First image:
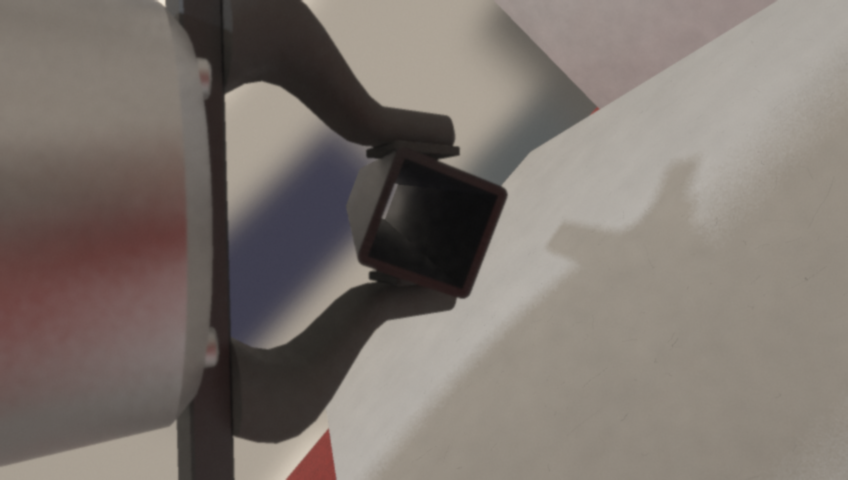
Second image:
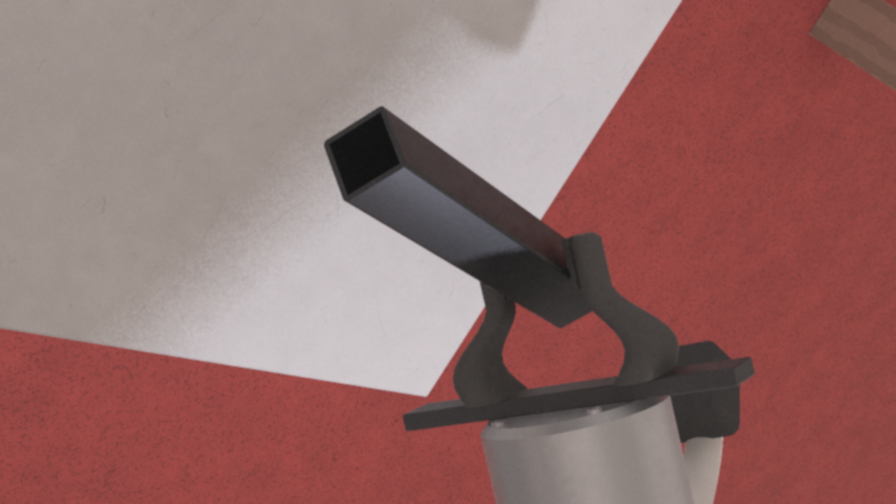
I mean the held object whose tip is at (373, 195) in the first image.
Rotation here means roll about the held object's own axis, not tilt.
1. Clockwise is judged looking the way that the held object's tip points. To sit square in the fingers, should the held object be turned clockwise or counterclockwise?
counterclockwise
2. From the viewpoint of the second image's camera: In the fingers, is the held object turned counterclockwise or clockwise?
counterclockwise
